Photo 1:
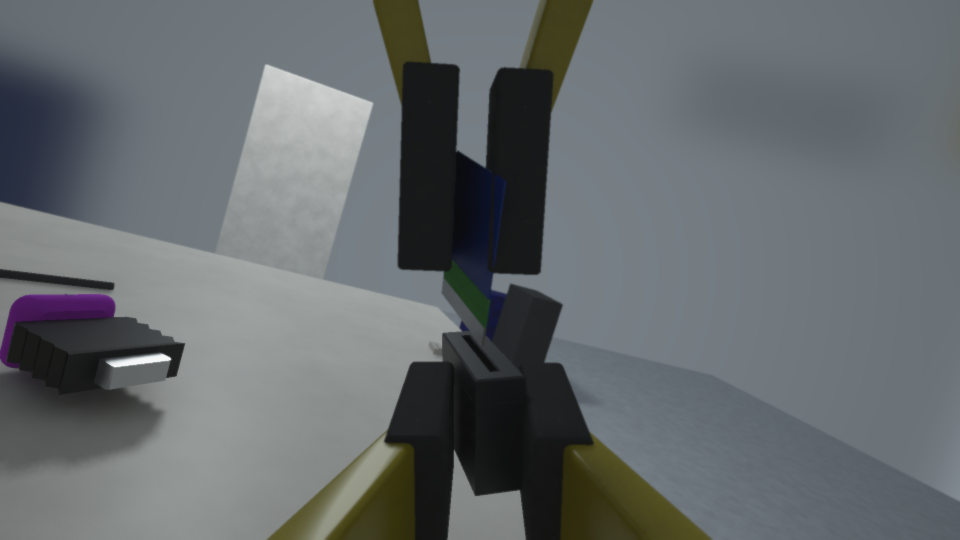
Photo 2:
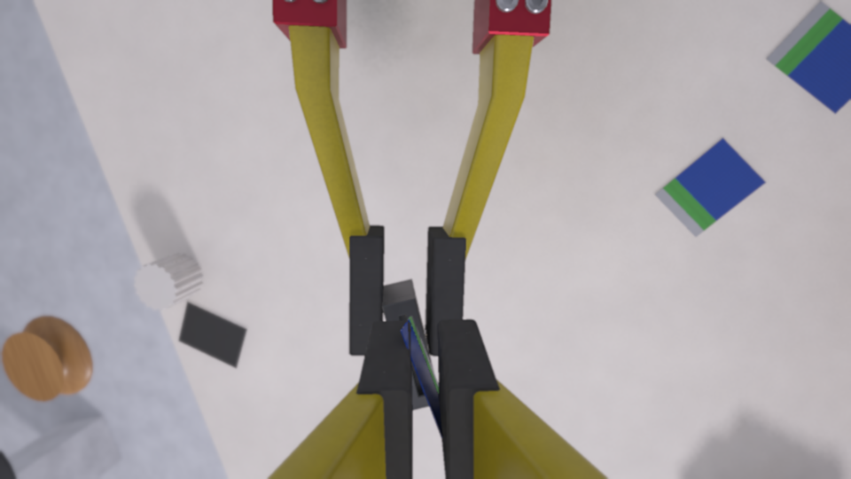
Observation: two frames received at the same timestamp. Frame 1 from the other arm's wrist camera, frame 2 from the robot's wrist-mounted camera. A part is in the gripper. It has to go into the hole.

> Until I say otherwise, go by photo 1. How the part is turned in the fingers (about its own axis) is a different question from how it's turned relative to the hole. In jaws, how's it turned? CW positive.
-20°

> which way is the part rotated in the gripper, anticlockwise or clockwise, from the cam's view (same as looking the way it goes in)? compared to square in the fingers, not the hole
anticlockwise

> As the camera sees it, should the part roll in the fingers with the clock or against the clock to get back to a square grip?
with the clock

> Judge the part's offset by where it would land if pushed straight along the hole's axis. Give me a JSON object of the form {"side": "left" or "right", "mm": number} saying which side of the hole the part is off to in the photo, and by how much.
{"side": "left", "mm": 3.9}

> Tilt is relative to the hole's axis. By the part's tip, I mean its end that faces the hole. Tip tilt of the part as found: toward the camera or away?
As found, the tip is tilted 12° away from the camera.

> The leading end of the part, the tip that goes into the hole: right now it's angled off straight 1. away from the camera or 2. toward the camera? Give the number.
1

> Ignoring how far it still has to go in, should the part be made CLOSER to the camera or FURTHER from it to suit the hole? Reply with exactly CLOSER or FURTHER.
FURTHER

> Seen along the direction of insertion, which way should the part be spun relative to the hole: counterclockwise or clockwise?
It should be spun clockwise.

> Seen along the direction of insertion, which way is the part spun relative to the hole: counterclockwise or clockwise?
It's spun counterclockwise.

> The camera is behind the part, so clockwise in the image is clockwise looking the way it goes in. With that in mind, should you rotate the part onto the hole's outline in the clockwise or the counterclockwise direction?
Rotate it in the clockwise direction.

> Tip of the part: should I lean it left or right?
Right.
